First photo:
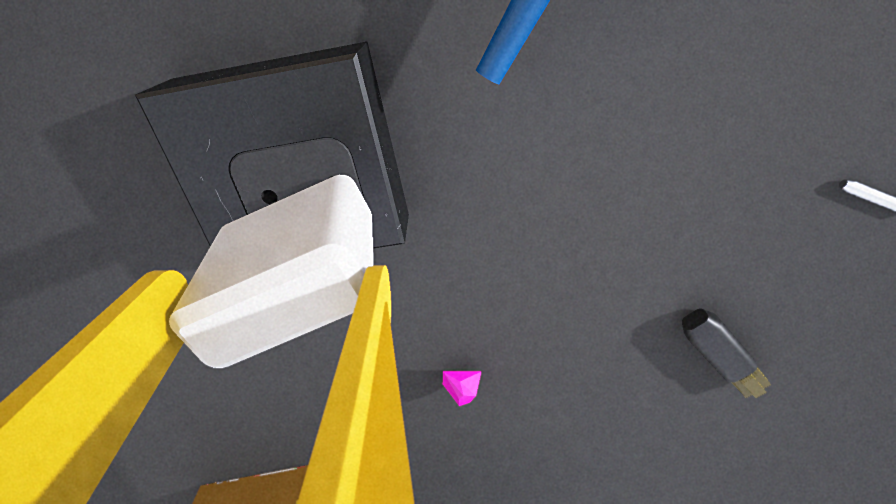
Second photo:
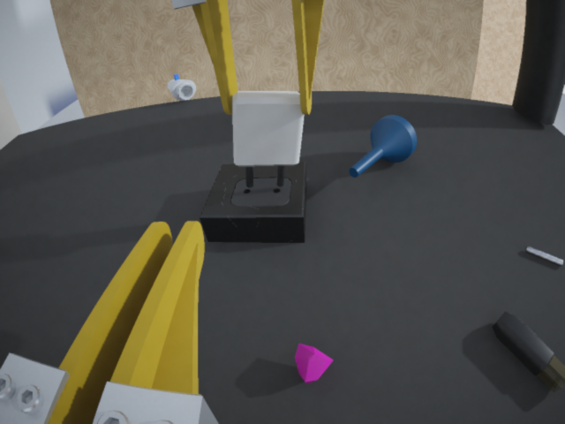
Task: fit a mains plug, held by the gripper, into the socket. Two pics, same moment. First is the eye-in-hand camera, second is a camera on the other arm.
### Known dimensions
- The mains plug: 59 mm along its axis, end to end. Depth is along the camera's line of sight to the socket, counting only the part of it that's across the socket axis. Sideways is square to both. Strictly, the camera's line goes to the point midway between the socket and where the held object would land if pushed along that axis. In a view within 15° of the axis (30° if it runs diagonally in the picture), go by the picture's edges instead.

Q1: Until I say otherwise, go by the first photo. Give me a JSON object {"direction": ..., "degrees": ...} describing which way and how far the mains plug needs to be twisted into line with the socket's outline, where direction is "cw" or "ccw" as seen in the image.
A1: {"direction": "cw", "degrees": 12}

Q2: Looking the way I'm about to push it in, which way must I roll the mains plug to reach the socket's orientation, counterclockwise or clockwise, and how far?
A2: Clockwise, 12°.

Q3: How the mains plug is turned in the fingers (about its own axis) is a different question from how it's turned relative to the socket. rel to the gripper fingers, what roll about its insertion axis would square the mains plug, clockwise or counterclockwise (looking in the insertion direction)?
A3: clockwise

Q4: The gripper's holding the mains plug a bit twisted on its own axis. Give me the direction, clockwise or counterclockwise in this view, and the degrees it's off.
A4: Counterclockwise, 21°

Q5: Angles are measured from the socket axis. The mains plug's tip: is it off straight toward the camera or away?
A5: Away, by 6°.

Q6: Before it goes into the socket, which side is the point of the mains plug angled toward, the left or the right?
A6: It's angled toward the left.

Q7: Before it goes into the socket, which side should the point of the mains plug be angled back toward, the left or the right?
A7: It should be angled back toward the right.

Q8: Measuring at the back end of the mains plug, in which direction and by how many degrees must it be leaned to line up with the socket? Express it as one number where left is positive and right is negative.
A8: +6°

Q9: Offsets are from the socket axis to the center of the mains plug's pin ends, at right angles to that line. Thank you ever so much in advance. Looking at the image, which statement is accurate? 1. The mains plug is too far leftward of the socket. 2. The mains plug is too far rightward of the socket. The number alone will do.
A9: 2

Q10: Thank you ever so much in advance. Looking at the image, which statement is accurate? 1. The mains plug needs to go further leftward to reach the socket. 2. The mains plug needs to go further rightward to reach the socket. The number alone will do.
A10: 1

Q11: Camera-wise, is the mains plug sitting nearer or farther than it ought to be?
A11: nearer

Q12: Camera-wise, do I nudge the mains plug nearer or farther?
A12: farther

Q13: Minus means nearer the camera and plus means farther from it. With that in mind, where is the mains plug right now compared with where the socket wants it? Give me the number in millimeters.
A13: -2 mm
